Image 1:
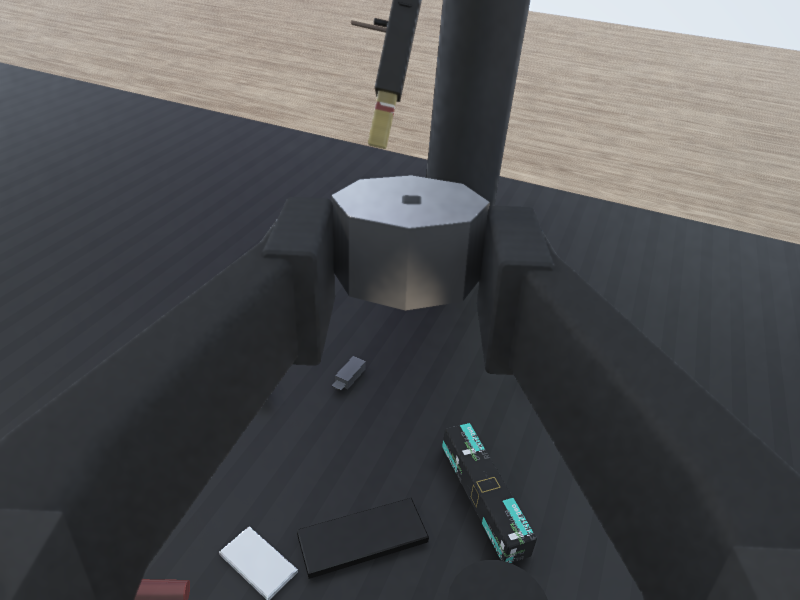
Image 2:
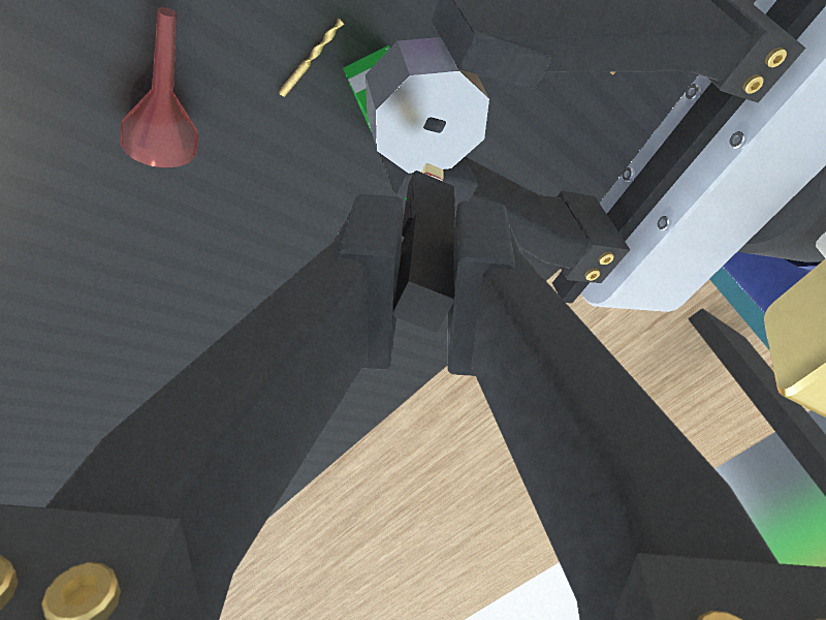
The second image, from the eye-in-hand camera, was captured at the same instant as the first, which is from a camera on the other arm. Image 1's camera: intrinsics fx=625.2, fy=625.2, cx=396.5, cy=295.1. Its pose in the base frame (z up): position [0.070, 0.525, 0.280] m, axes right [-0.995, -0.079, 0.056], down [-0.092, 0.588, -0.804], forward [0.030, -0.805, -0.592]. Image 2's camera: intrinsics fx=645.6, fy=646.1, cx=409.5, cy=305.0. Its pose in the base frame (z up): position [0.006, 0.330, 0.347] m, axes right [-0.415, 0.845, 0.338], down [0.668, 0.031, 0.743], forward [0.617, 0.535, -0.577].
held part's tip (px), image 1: (377, 146)
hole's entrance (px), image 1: (411, 199)
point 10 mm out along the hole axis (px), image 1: (414, 147)
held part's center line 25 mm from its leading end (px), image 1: (406, 5)
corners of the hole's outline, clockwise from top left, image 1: (402, 194), (421, 195), (421, 204), (401, 204)
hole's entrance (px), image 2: (434, 125)
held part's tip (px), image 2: (432, 171)
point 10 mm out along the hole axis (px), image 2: (444, 149)
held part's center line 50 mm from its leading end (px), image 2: (425, 276)
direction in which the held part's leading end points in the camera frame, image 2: [0.05, -0.55, 0.84]
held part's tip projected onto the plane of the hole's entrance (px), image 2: (423, 147)
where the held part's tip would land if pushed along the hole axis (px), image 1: (376, 198)
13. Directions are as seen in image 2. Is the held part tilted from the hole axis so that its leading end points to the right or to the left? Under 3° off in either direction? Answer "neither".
right
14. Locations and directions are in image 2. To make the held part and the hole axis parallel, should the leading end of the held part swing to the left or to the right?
left
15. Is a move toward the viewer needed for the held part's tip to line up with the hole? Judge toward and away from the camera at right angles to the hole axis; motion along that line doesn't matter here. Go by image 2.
yes
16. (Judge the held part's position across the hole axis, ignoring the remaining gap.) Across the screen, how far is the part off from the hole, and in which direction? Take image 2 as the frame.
4.5 mm to the left
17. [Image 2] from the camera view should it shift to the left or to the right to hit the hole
to the right
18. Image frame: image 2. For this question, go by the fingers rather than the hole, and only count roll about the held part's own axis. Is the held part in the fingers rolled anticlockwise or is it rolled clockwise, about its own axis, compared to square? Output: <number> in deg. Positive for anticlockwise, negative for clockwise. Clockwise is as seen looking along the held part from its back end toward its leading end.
-20.3
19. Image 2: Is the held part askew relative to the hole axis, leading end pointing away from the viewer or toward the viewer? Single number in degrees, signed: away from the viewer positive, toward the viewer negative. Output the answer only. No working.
20.8
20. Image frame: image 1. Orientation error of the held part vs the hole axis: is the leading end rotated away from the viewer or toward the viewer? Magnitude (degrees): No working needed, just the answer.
toward, 19.7°
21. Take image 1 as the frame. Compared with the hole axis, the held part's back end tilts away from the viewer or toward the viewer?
away
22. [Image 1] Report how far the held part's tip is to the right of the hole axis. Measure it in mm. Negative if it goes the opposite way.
-6.8
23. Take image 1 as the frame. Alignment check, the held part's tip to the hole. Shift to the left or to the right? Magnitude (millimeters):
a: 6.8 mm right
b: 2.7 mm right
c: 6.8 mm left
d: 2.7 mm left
a
